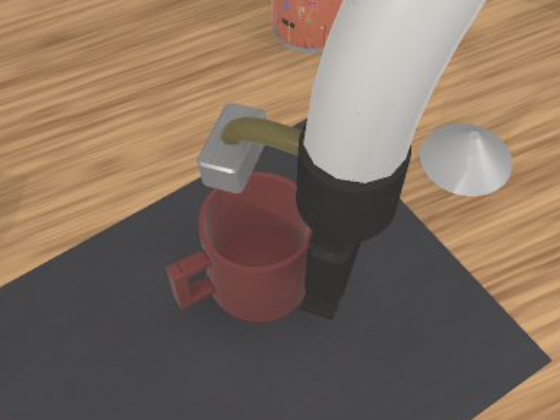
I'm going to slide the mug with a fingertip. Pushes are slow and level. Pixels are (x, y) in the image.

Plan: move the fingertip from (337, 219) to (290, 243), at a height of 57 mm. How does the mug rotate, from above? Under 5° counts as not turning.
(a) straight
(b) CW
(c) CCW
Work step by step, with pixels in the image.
In the image, it goes mostly left.
The center of mass is at (250, 257). Projected to the push's height, it's at (249, 240).
The push's line passes below the center of mass.
Pushing left, below the center of mass, turns it clockwise.
Answer: b
